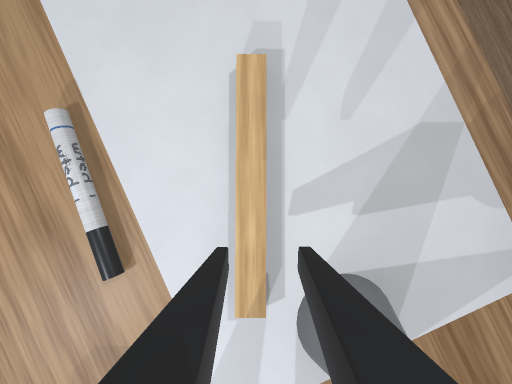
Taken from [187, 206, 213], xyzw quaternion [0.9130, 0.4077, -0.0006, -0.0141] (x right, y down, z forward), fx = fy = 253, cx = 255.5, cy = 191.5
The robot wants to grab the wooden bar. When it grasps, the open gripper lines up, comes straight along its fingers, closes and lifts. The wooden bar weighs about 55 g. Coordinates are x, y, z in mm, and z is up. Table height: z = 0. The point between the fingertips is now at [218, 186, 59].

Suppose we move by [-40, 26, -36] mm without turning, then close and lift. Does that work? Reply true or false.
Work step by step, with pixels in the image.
Open fingertips: [223, 184] and [279, 183]
Their height above the table: 23 mm
Way in: clear.
Between the pads: nothing. They close 1 mm short of it.
Answer: false
